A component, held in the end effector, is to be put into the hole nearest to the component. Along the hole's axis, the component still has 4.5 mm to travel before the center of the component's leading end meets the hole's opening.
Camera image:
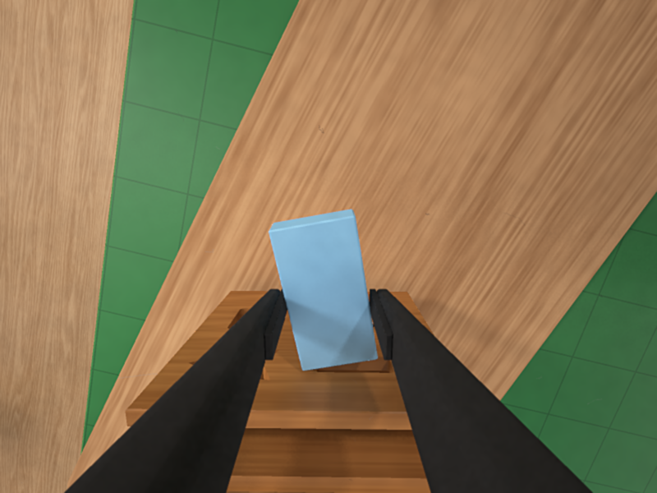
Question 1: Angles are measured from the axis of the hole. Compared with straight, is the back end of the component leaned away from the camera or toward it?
Toward the camera

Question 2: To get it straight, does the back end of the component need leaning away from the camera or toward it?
Away from the camera

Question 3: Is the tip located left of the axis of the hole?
yes

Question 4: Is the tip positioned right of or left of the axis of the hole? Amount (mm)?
left, 5.4 mm

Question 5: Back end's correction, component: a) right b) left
a

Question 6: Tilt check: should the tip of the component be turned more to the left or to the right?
left

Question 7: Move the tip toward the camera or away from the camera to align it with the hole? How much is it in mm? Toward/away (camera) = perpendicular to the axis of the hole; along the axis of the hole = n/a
away, 3.0 mm

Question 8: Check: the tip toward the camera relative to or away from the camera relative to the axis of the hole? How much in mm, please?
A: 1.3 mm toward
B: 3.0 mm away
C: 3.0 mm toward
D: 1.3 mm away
C

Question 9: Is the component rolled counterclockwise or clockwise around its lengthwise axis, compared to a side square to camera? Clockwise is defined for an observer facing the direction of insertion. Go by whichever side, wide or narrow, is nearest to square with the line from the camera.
clockwise

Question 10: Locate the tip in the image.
(339, 357)

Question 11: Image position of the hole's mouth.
(353, 364)

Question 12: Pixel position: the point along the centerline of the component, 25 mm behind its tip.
(327, 297)

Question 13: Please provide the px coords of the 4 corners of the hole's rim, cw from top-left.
(316, 356), (389, 357), (394, 372), (315, 372)

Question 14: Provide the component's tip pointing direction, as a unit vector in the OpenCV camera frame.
[0.18, 0.93, 0.32]

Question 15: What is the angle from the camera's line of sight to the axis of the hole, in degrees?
60°

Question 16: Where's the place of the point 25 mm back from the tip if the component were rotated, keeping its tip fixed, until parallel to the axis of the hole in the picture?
(340, 293)

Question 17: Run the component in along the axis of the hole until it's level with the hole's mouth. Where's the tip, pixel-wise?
(339, 368)
